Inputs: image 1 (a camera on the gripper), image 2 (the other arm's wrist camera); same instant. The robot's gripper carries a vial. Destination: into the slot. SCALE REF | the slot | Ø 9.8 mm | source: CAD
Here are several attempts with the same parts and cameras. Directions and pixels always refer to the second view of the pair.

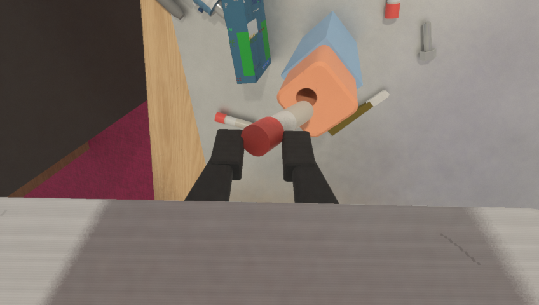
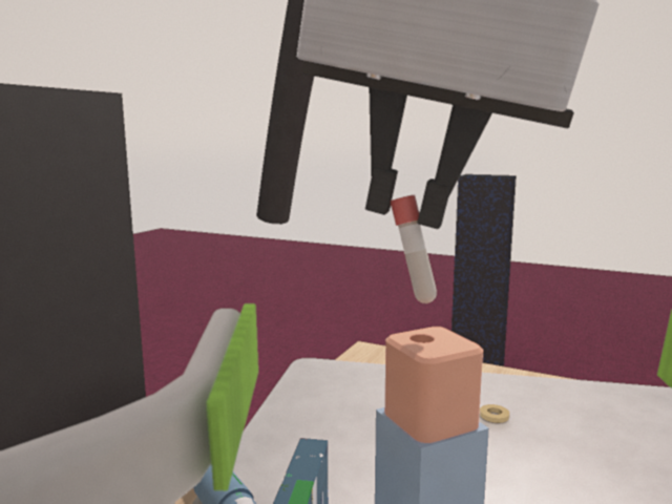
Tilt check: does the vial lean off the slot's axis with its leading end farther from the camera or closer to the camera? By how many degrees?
closer, 10°
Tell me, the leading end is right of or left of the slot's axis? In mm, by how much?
right, 2.0 mm
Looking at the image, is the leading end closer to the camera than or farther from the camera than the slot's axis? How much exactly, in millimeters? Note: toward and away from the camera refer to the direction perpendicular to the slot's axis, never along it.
farther, 0.9 mm
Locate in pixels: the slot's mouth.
(421, 338)
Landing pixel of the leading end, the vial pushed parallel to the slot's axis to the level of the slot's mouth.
(426, 337)

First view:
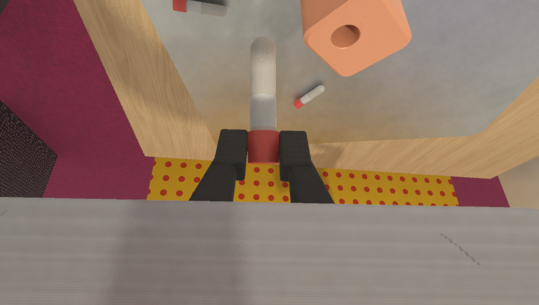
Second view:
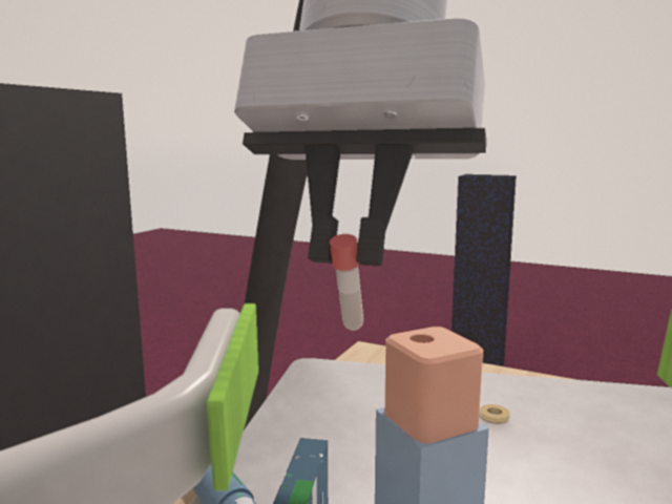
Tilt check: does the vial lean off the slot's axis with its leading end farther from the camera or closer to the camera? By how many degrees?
farther, 22°
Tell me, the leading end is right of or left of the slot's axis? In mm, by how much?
left, 27.9 mm
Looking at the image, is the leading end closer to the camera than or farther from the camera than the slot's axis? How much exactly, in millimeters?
farther, 6.9 mm
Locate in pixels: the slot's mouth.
(421, 338)
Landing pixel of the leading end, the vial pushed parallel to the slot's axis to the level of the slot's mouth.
(354, 330)

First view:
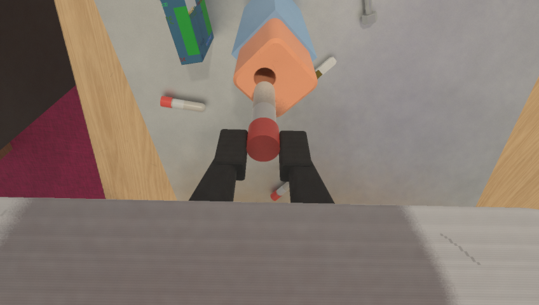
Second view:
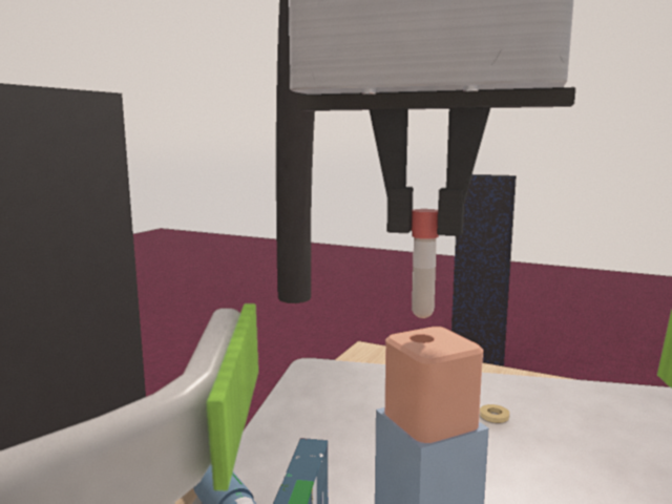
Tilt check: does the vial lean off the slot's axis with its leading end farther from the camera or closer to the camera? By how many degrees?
0°
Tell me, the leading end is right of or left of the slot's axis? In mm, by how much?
0.0 mm
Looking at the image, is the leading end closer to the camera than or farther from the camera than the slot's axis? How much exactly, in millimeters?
0.0 mm
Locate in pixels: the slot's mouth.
(421, 338)
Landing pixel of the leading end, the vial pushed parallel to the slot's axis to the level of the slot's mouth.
(421, 338)

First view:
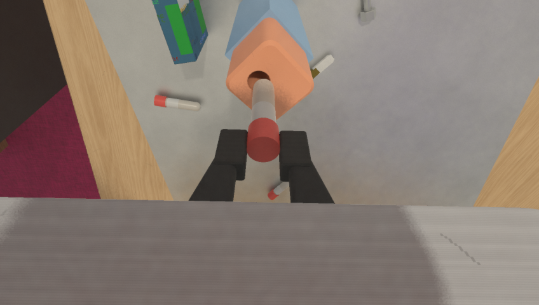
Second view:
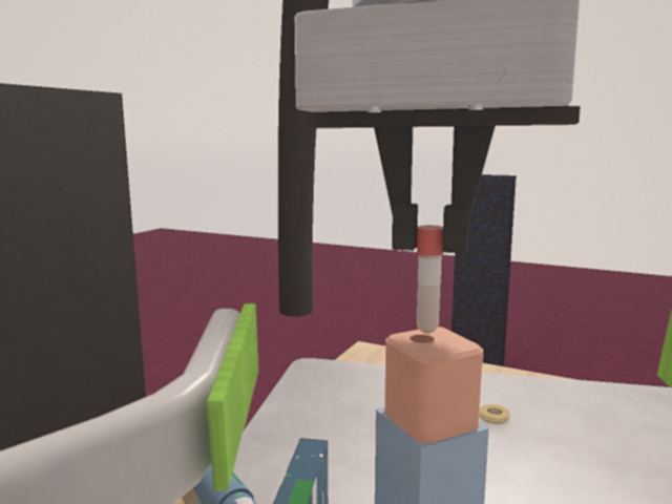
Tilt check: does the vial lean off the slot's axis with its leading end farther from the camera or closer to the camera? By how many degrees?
farther, 1°
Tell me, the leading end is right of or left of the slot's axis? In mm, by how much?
right, 2.1 mm
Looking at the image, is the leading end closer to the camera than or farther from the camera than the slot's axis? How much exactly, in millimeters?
closer, 0.2 mm
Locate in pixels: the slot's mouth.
(421, 338)
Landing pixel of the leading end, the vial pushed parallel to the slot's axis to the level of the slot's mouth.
(427, 338)
